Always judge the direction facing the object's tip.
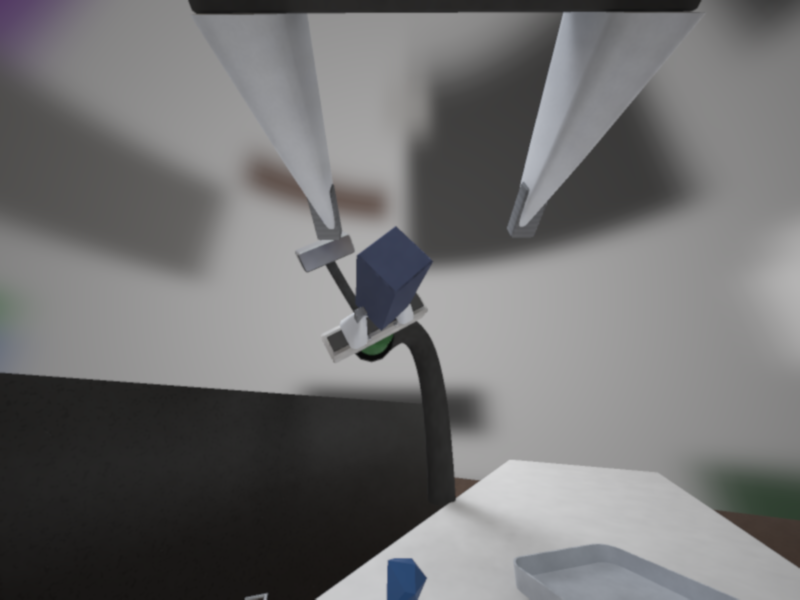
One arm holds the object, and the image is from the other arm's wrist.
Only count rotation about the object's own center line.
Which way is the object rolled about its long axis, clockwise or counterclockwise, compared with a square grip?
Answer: Counterclockwise
